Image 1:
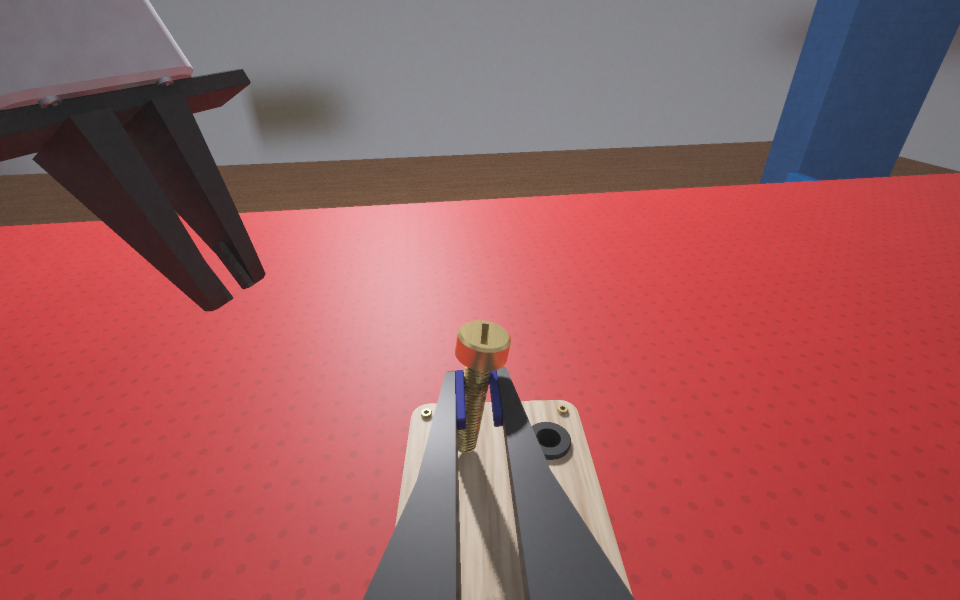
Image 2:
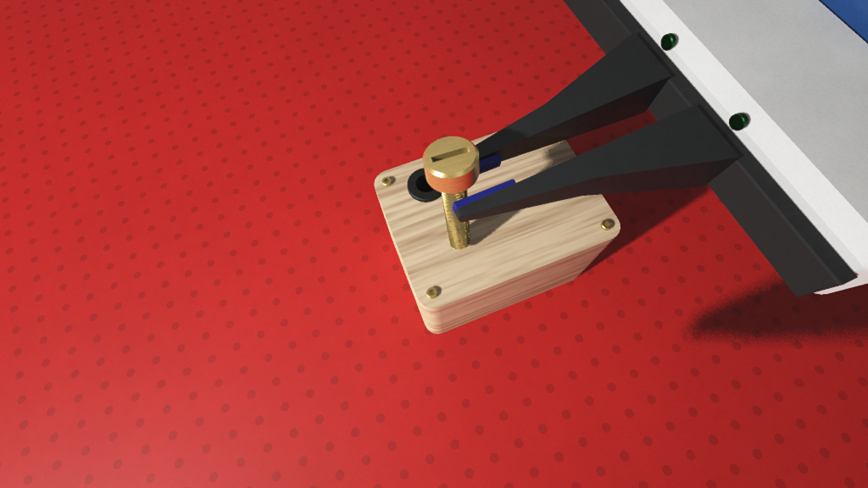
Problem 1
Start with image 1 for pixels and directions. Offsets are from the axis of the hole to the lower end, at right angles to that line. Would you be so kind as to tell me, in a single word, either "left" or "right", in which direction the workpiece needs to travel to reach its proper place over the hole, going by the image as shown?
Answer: right
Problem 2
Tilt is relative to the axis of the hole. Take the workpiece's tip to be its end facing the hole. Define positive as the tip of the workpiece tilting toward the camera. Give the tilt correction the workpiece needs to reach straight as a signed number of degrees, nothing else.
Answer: -1.9
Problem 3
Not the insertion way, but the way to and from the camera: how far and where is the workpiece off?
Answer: 5.1 mm too close to the camera
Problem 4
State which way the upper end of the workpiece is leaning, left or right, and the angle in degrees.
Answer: Right, 9.0 degrees
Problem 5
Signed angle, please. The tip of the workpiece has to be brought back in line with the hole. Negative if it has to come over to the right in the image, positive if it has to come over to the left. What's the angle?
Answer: -9.0°
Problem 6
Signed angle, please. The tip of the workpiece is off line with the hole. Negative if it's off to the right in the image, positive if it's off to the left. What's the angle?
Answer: 9.0°
